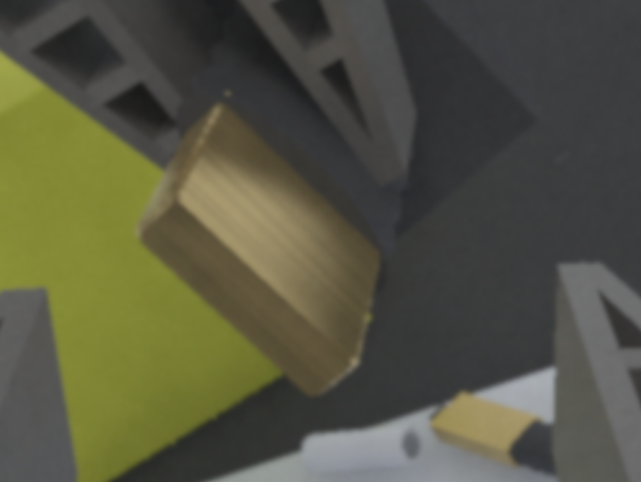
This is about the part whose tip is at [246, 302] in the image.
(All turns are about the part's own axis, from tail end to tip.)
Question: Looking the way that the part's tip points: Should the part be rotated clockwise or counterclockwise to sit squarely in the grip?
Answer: counterclockwise

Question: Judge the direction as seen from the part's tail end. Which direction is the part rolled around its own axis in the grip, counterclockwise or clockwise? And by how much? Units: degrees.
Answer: 12 degrees clockwise

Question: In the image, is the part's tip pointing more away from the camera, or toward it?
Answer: toward
